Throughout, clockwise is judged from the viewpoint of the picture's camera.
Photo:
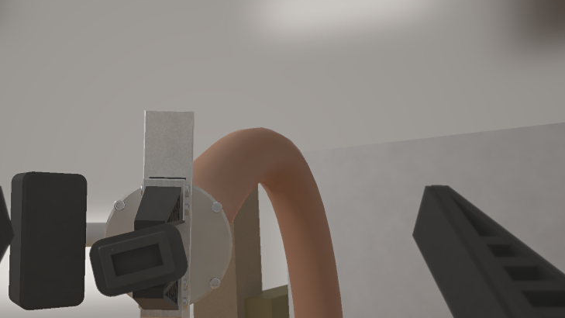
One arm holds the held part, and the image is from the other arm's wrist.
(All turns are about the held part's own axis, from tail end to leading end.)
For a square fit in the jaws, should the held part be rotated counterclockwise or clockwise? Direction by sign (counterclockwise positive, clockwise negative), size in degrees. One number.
-15
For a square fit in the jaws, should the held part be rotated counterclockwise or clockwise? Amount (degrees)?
clockwise, 15°
